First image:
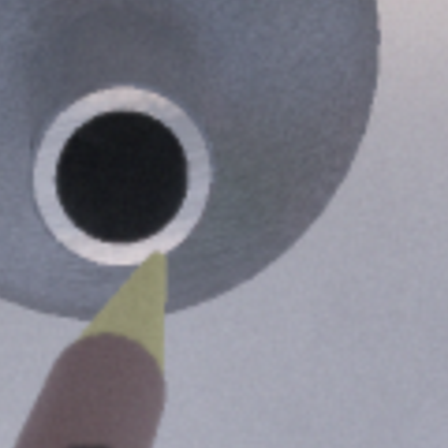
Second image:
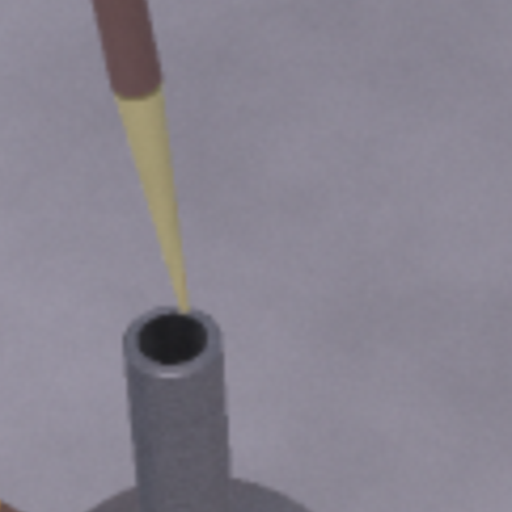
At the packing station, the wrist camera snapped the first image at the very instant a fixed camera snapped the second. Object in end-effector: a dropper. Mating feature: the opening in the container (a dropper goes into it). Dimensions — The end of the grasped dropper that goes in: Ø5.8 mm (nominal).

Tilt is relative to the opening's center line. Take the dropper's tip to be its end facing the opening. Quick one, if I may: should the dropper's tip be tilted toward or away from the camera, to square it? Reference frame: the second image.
Away
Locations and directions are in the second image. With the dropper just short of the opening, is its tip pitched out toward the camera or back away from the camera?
Out toward the camera
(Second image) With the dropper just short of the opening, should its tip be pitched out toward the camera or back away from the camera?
Back away from the camera
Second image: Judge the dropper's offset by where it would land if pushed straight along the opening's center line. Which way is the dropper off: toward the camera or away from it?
Toward the camera, 3.8 mm.
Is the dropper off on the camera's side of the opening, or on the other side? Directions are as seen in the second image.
the camera's side
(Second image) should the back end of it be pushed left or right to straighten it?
right
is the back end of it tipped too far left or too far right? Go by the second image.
left
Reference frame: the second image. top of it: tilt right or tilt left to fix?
right
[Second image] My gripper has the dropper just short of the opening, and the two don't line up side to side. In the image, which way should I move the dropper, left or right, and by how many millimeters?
Left, 1.9 mm
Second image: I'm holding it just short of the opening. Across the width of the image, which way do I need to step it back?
To the left.
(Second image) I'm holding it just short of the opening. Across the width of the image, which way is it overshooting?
To the right.
